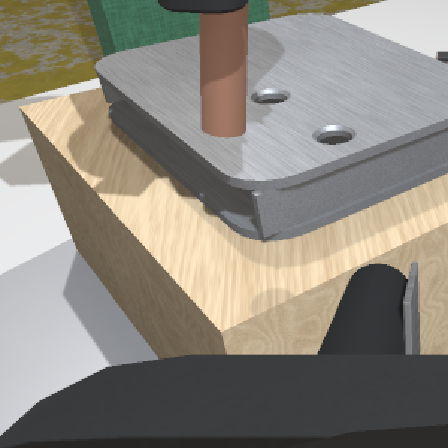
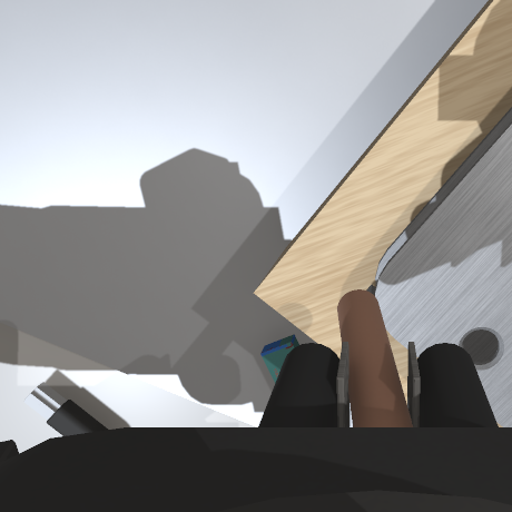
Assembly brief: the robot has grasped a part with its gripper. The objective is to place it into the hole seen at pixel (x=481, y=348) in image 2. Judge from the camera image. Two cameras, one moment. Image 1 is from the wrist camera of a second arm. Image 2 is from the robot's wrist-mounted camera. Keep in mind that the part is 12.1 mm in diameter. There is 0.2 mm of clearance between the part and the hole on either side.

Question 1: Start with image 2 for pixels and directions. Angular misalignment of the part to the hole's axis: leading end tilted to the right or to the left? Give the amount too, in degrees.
left, 5°
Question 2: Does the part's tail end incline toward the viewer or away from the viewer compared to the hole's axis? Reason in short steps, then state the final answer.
If it were straight, the part would be seen about 17° from end-on
It's seen about 26° from end-on
Its tail end leans 26 - 17 = 9° away from the viewer, so its leading end points toward the viewer
Answer: away
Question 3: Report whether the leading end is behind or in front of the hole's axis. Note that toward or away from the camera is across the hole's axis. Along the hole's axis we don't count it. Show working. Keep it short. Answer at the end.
Image 2: leading end at (358, 308), hole at (481, 348)
Image 1: leading end at (223, 129), hole at (334, 134)
Let g be the gap along the axis, d the offset away from image 2's camera, and s the offset to the right in image 2
s ≈ -34.0 mm
In image 2 it looks -24.3 mm out along the axis: 0.39 g + 0.9 d + 0.2 s = -24.3
In image 1 it looks 3.6 mm out along the axis: 0.9 g - 0.04 d + 0.43 s = 3.6
Solving: g = 19.0 mm, d = -27.7 mm
Answer: in front
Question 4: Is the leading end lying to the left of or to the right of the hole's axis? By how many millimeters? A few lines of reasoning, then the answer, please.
Leading end at (358, 308), hole at (481, 348)
Gap along the axis ≈ 19.1 mm
Pushed straight in, it lands at (360, 291)
Its miss has a component of 105.9 px to the left
Scale that way ≈ 3.12 px/mm
Offset = 105.9 / 3.12 = 33.9 mm
Answer: left, 33.9 mm
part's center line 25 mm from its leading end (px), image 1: (223, 41)
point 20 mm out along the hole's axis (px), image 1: (328, 79)
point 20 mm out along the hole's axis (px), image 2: (491, 373)
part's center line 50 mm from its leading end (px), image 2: (379, 409)
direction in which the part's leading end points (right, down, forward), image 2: [-0.12, -0.47, 0.88]
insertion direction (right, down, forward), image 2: [0.00, -0.33, 0.94]
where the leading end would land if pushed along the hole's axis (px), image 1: (236, 187)
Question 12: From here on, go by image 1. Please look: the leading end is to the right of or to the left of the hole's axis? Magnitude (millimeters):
left, 33.2 mm
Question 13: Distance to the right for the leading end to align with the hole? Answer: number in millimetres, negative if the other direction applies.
+33.2
